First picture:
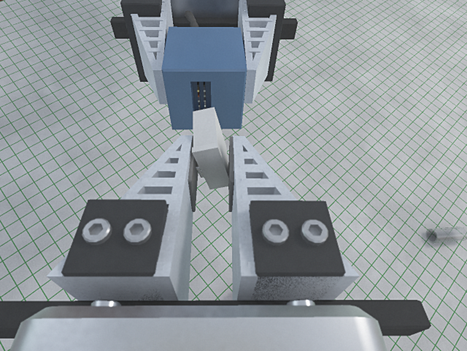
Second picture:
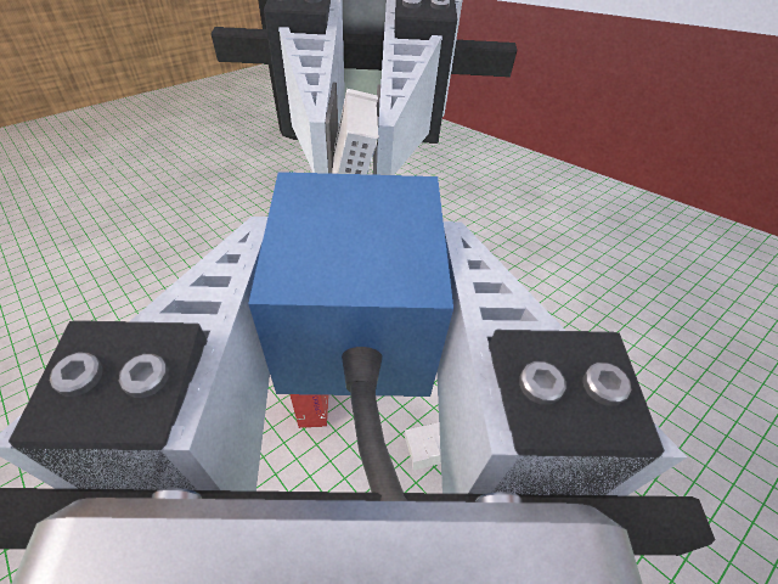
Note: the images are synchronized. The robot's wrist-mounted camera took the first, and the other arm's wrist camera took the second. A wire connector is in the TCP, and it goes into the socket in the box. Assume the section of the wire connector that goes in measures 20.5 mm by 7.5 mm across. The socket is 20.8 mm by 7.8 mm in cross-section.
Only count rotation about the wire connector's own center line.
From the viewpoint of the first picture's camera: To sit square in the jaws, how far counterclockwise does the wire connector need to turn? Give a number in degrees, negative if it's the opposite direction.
-13

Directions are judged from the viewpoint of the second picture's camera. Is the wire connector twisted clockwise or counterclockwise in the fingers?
Clockwise

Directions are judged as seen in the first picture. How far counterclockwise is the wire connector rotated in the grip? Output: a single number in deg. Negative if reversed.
+13
